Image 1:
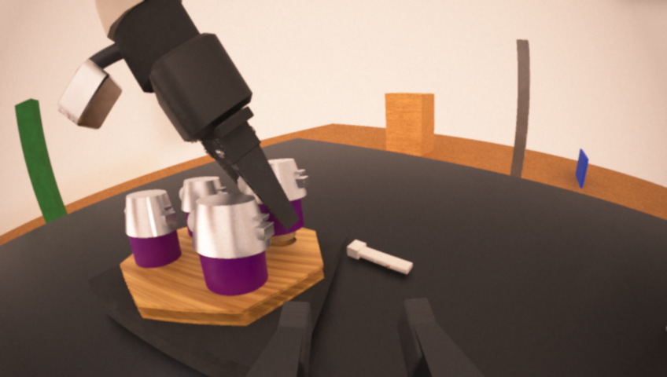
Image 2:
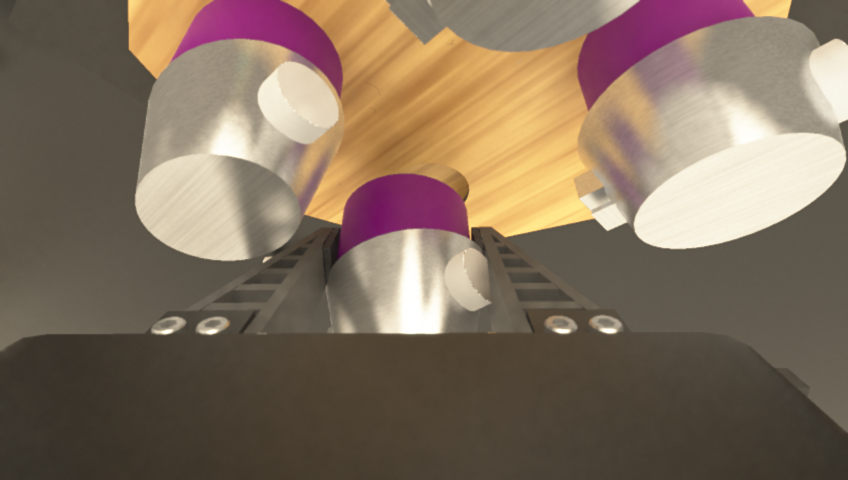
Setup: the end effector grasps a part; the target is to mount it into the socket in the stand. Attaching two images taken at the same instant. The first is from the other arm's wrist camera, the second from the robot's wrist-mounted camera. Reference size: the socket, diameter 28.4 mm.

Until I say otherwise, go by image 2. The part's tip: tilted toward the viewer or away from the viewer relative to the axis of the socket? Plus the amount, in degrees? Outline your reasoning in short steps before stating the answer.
If it were straight, the part would be seen about 49° from end-on
It's seen about 45° from end-on
Its tail end leans 49 - 45 = 4° toward the viewer, so its tip points away from the viewer
Final answer: 4° away

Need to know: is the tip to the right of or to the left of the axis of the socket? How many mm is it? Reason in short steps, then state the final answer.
Tip at [405, 202], socket at [429, 191]
Gap along the axis ≈ 7.5 mm
Pushed straight in, it lands at [406, 186]
Its miss has a component of 23.9 px to the left
Scale that way ≈ 2.79 px/mm
Offset = 23.9 / 2.79 = 8.6 mm
Final answer: 8.6 mm left

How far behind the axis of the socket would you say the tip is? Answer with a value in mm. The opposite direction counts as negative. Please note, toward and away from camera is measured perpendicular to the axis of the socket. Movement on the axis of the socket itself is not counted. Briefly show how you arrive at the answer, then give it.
Image 2: tip at [405, 202], socket at [429, 191]
Image 1: tip at [280, 236], socket at [280, 240]
Let g be the gap along the axis, d the offset away from image 2's camera, and s the offset to the right in image 2
s ≈ -8.5 mm
In image 2 it looks 3.5 mm out along the axis: 0.74 g + 0.68 d + 0.02 s = 3.5
In image 1 it looks 0.3 mm across the axis (right is positive): 0.94 d - 0.34 s = 0.3
Solving: g = 7.5 mm, d = -2.8 mm
Final answer: -2.8

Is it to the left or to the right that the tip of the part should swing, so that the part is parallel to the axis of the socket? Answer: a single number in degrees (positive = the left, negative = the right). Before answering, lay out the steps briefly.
Tip at [405, 202]
50 mm back along its center line: [404, 329]
If it were straight, that would be at [401, 334]
The difference has a component of 3.2 px to the right
At about 3.55 px/mm, that's 3.2 / 3.55 = 0.9 mm
Its tail end leans asin(0.9 / 50) = 1° that way, so its tip points to the left
Final answer: -1
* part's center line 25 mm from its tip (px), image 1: [275, 206]
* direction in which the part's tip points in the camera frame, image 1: [0.09, 0.97, 0.21]
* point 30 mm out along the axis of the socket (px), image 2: [430, 260]
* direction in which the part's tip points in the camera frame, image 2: [-0.02, -0.76, 0.65]
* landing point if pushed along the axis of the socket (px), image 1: [280, 244]

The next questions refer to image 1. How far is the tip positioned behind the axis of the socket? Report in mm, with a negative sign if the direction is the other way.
-9.0

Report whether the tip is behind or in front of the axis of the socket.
in front
